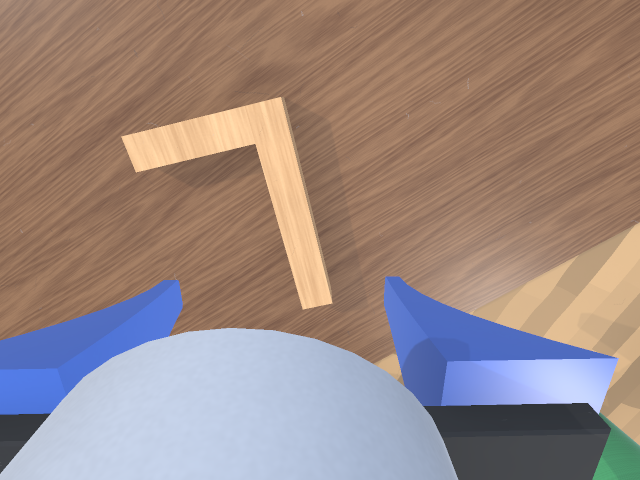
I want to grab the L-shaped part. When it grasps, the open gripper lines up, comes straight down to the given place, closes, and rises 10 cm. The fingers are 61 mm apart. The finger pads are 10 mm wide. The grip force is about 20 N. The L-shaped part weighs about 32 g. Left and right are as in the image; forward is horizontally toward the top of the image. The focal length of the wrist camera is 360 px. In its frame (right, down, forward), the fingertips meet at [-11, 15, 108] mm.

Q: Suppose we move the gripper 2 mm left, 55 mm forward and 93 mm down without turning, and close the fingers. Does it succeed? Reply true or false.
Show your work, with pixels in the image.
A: Open fingertips: [226, 98] and [351, 97]
Their height above the table: 5 mm
Way in: a finger hits the L-shaped part at [220, 112].
Answer: false

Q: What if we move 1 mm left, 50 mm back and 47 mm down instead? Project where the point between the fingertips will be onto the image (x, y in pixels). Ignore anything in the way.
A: [293, 336]

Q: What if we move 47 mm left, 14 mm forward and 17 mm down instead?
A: [140, 228]

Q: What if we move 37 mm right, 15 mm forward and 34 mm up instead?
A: [451, 310]
